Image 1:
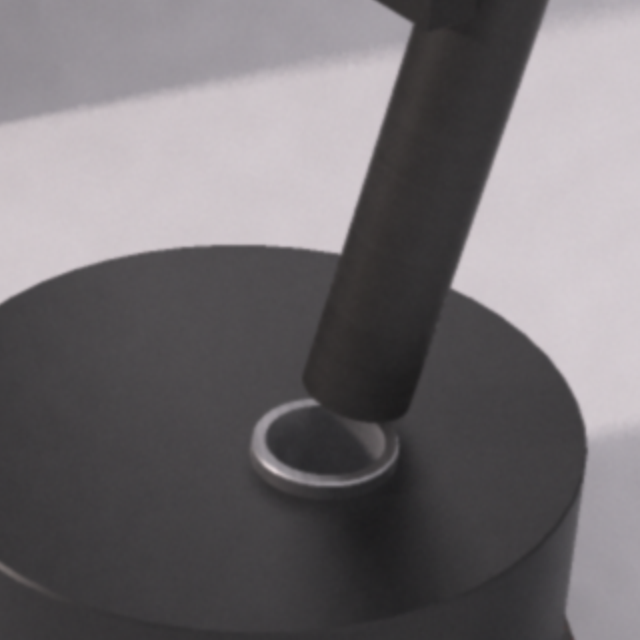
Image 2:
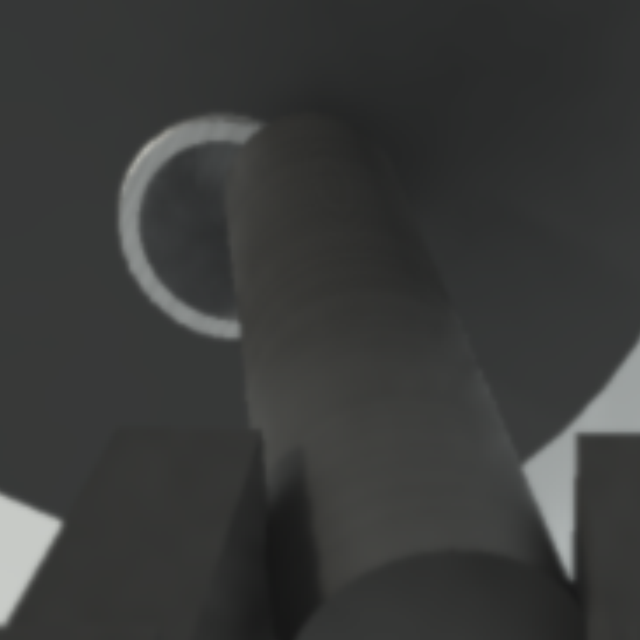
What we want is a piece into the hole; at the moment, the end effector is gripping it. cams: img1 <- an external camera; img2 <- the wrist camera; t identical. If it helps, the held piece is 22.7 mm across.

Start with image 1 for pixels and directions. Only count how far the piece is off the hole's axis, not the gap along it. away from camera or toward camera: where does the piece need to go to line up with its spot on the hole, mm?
toward camera, 12 mm
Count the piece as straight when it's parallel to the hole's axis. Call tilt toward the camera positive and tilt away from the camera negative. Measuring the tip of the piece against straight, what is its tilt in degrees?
+2°
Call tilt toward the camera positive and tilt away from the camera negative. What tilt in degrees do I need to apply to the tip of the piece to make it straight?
-2°
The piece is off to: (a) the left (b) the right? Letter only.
b
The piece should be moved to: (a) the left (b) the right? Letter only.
a
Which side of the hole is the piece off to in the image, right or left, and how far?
Right, 6 mm
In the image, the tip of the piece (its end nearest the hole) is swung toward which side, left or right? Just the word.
left
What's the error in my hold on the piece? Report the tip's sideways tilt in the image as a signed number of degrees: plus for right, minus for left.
-12°
